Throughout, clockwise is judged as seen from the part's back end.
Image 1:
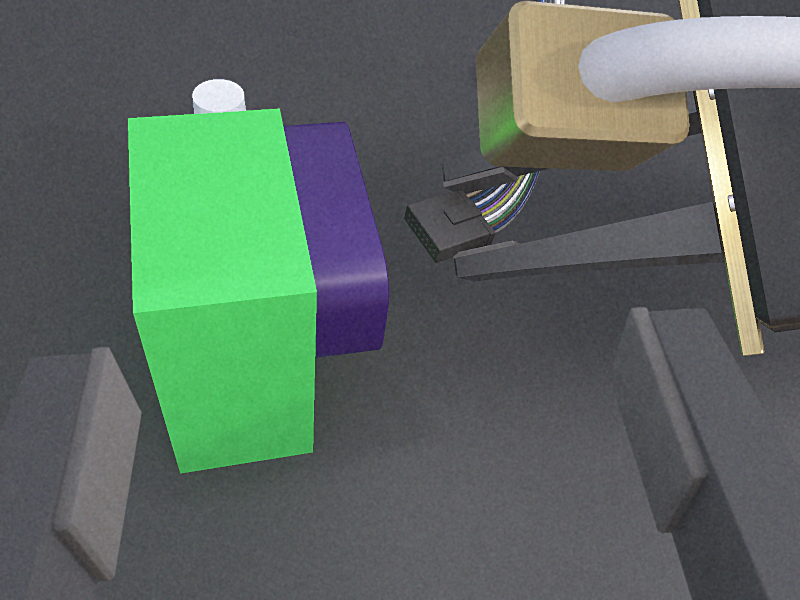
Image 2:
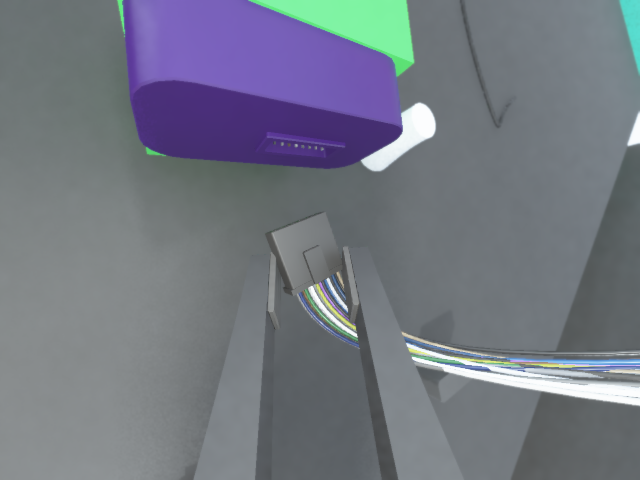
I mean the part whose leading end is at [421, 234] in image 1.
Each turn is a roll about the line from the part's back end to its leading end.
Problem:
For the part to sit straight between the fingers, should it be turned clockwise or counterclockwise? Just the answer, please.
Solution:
counterclockwise
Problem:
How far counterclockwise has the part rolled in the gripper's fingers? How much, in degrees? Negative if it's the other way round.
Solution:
-28
